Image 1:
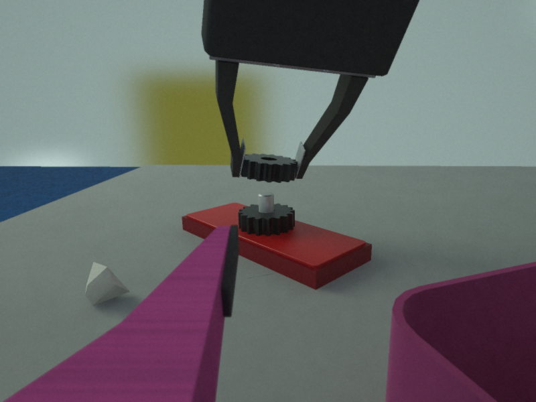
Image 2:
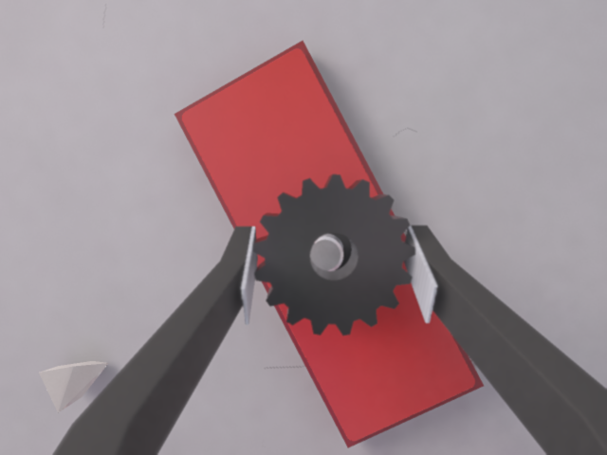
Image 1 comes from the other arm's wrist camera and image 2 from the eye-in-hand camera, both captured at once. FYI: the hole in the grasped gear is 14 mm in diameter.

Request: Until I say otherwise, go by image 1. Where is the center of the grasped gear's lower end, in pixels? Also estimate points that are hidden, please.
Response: (267, 175)

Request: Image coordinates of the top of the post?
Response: (266, 193)

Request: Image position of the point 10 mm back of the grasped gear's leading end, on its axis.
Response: (268, 163)

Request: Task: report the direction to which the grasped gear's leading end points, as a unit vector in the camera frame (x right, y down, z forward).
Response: [-0.09, 0.96, 0.28]

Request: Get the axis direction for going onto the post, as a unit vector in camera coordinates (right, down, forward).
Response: [0.02, 0.97, 0.26]

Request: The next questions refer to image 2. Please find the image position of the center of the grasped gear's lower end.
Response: (330, 249)

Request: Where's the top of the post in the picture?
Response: (324, 255)

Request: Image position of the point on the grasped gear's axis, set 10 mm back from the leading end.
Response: (332, 254)

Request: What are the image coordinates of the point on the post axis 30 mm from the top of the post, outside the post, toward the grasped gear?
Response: (320, 265)

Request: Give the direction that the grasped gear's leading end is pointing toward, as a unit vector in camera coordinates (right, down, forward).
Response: [-0.01, -0.09, 1.00]

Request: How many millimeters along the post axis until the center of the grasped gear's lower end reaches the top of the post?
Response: 14.6 mm

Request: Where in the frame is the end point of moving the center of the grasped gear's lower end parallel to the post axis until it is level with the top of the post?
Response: (331, 246)

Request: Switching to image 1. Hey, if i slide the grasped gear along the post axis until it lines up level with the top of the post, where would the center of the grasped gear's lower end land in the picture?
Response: (267, 192)

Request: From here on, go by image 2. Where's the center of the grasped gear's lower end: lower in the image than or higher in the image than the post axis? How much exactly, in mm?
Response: 3.2 mm higher

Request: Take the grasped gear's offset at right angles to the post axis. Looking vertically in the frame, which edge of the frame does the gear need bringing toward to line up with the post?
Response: The bottom edge

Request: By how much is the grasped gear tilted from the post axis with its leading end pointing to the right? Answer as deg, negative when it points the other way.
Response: -5.8

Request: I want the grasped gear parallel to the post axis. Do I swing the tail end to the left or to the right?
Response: left

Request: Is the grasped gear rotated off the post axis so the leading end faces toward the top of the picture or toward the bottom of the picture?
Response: up

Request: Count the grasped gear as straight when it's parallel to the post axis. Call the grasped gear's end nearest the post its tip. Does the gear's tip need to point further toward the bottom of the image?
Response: Yes
